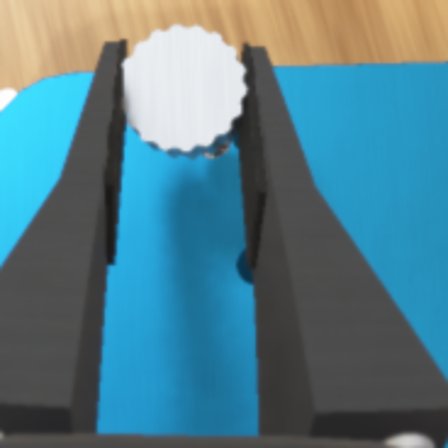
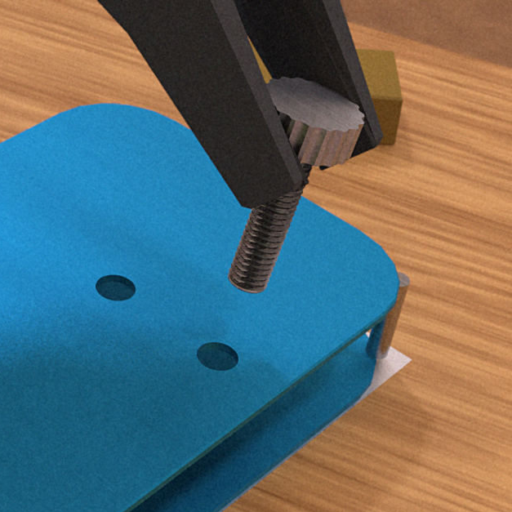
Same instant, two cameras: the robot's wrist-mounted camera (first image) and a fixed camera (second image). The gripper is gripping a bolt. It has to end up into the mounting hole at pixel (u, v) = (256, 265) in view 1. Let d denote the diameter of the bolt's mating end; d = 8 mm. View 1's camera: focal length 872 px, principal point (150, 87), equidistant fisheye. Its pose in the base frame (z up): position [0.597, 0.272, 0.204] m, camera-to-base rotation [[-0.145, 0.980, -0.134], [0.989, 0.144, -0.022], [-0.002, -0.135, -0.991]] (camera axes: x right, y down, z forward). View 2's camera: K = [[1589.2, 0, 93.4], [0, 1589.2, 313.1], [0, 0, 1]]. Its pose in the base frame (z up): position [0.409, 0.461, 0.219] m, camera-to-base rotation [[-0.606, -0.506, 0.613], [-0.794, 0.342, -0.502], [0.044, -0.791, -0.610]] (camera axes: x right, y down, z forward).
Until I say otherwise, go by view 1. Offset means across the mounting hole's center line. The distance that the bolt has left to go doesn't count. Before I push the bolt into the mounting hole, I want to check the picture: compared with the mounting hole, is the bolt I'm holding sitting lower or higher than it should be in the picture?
higher

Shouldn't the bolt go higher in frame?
No

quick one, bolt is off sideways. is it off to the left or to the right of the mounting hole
to the left

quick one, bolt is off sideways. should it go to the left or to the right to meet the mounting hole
to the right

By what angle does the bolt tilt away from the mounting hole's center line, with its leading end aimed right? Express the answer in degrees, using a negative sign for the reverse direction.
+10

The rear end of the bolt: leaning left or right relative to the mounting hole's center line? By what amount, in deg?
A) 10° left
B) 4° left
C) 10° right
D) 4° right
A

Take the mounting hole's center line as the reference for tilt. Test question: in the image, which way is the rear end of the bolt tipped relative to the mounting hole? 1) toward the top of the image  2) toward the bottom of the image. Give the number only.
1

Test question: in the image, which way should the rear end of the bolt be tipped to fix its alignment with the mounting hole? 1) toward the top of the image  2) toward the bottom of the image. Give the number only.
2

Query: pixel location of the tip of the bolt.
(212, 138)

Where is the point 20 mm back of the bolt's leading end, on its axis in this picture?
(198, 115)

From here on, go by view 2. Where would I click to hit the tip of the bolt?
(246, 282)

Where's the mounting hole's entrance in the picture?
(115, 287)

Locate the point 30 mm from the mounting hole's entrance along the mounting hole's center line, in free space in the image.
(133, 166)

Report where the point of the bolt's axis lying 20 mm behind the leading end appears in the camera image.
(279, 195)

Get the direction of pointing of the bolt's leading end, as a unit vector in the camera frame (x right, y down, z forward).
[-0.25, 0.80, 0.55]

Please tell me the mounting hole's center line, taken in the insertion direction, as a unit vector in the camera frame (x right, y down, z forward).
[-0.11, 0.75, 0.65]

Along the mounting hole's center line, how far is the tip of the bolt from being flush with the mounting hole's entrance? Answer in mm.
12.3 mm

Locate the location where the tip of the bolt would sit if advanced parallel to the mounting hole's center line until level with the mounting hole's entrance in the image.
(235, 330)

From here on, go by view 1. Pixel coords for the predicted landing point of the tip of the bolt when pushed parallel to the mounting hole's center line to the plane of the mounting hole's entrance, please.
(208, 148)

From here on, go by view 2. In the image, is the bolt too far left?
No

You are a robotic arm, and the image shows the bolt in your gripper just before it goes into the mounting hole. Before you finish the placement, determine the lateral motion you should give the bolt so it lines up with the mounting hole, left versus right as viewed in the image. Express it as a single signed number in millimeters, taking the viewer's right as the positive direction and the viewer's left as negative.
-25.1 mm
